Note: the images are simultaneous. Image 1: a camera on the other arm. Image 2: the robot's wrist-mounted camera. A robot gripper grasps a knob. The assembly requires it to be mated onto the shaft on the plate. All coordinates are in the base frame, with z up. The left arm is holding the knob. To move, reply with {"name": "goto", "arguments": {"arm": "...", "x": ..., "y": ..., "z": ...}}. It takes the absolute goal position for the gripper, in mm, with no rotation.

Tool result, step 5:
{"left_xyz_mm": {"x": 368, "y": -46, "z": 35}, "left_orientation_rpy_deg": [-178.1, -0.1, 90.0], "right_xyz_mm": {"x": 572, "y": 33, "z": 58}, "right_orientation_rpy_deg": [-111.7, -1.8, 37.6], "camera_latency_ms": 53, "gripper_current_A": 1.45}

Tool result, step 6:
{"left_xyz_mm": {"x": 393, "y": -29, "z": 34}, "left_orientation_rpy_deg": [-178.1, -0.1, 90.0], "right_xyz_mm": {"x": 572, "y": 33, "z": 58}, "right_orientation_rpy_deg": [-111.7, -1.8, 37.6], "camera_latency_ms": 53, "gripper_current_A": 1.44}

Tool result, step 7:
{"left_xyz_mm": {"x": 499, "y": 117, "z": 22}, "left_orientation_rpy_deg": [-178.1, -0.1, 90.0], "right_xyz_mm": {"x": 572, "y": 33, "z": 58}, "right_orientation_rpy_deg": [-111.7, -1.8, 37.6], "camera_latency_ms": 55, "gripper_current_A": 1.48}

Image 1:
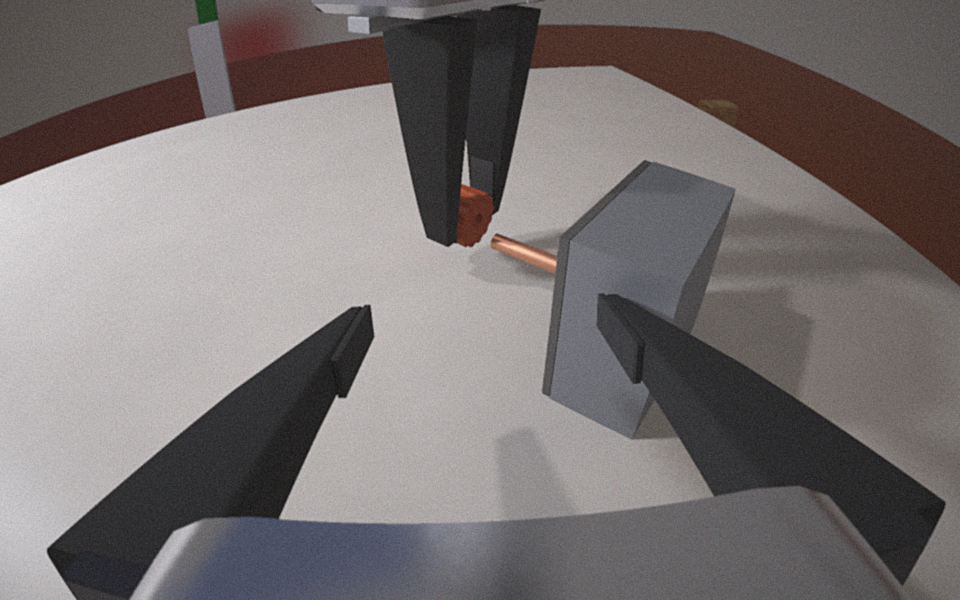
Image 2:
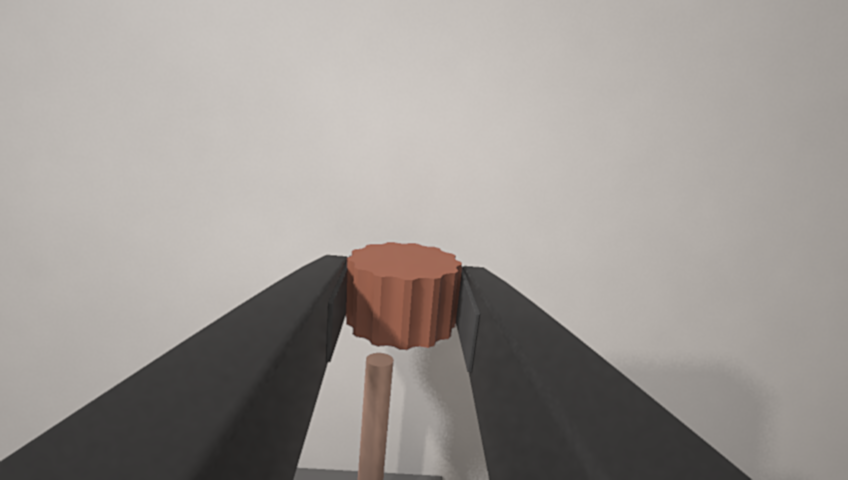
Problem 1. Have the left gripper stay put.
{"name": "goto", "arguments": {"arm": "left", "x": 499, "y": 117, "z": 22}}
